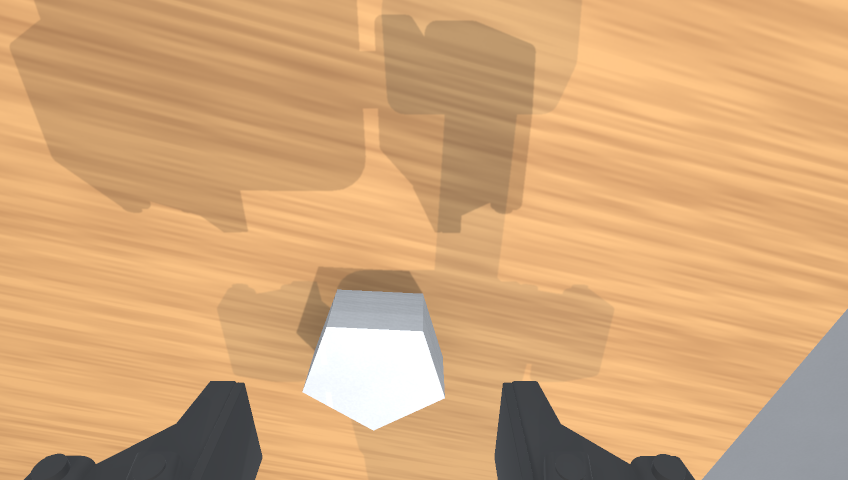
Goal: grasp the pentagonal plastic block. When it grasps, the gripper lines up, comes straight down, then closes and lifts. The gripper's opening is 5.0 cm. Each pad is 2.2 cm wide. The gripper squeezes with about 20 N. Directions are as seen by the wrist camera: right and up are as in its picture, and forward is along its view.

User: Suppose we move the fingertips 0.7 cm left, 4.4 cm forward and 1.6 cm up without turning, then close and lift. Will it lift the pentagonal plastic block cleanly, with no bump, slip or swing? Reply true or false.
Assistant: true
